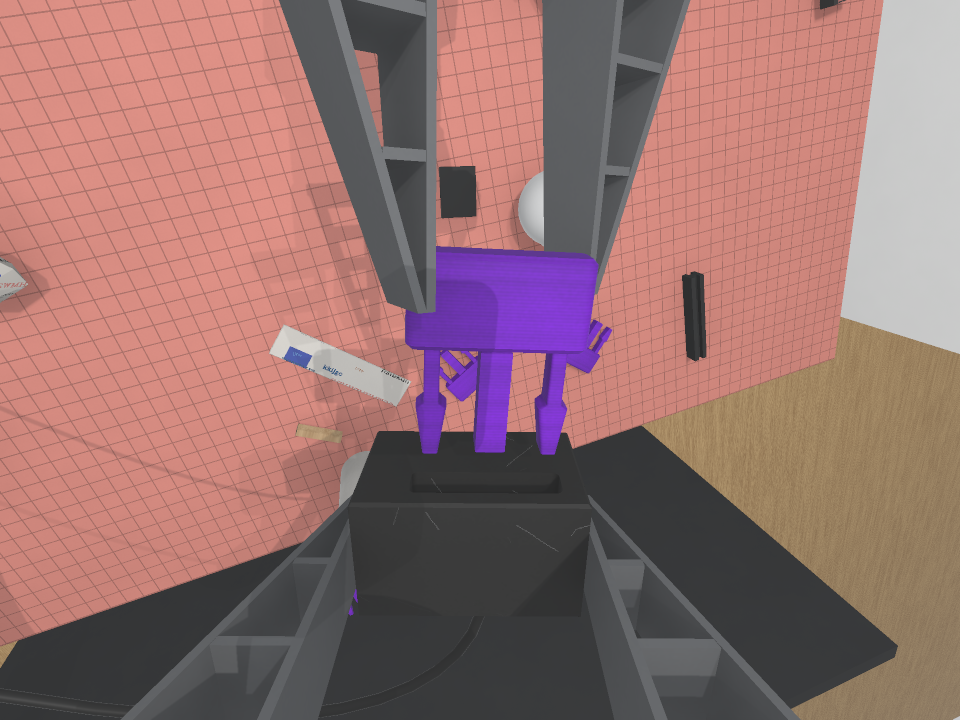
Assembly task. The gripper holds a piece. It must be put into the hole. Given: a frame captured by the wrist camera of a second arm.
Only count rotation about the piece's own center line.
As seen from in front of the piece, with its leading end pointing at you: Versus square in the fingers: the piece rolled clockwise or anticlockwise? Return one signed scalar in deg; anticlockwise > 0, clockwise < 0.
28
